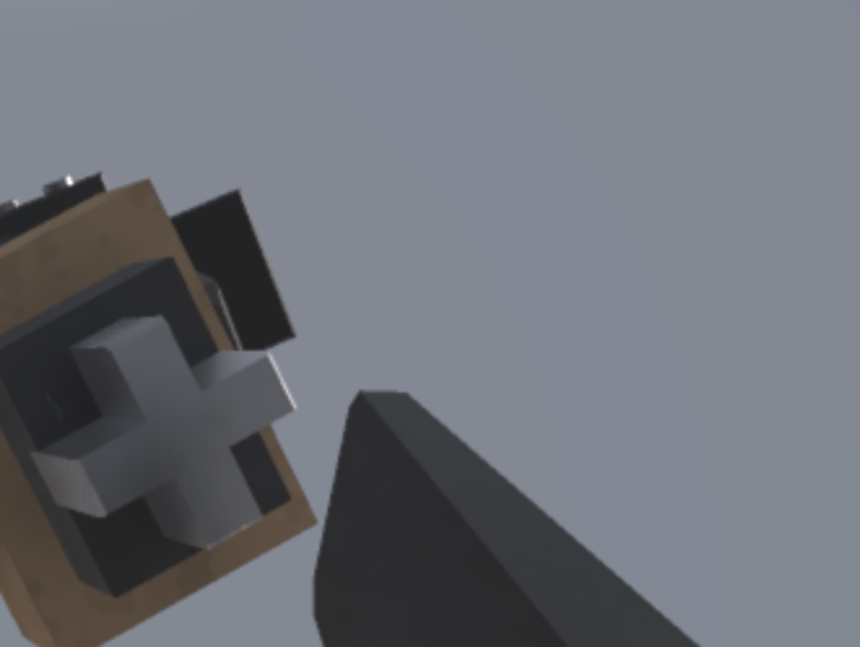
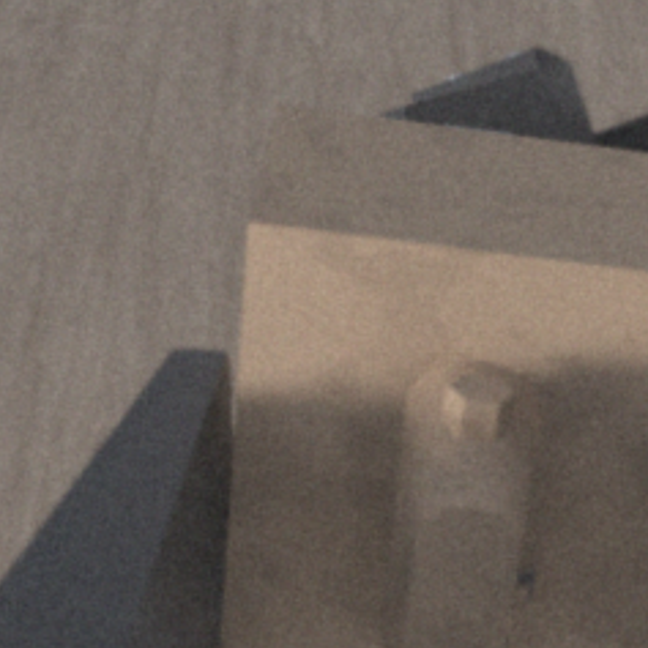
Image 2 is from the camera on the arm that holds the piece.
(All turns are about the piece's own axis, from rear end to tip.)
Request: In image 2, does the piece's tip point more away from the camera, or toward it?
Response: Away

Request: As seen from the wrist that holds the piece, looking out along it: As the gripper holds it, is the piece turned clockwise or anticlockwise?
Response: Clockwise

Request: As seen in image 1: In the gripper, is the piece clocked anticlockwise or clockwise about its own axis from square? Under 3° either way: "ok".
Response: Anticlockwise

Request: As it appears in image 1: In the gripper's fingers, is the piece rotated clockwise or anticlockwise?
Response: Anticlockwise
